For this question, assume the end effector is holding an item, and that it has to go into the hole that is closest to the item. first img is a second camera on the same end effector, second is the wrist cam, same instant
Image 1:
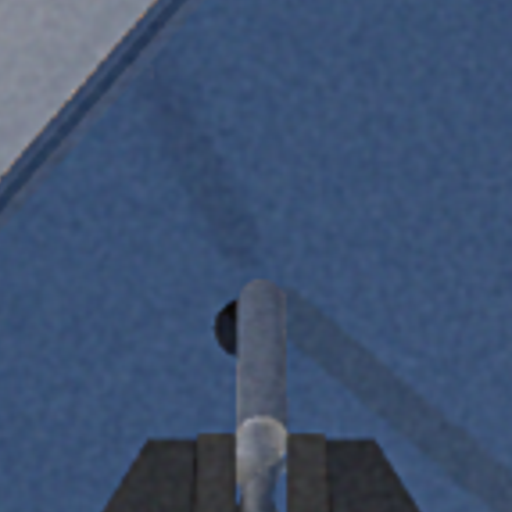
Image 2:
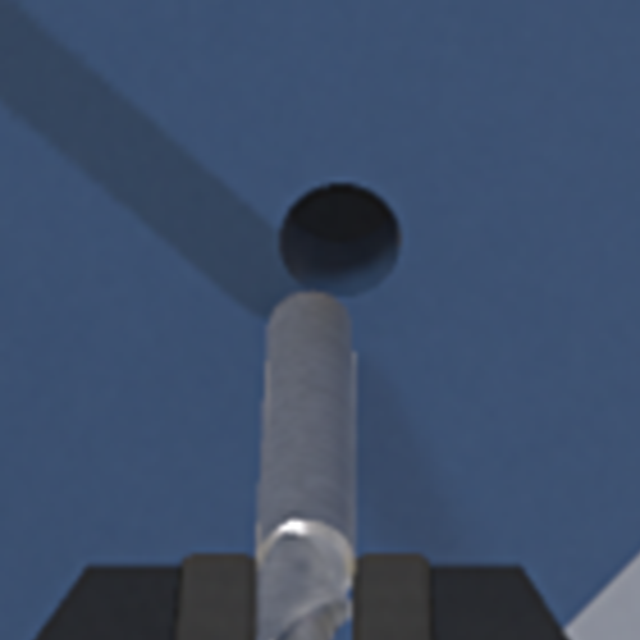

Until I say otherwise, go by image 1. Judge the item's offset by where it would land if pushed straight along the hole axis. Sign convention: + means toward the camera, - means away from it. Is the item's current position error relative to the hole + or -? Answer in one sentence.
The error is +.
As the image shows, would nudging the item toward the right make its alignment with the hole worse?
Yes
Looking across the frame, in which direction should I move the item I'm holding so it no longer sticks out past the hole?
To the left.
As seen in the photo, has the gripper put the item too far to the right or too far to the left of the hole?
It has put it too far to the right.
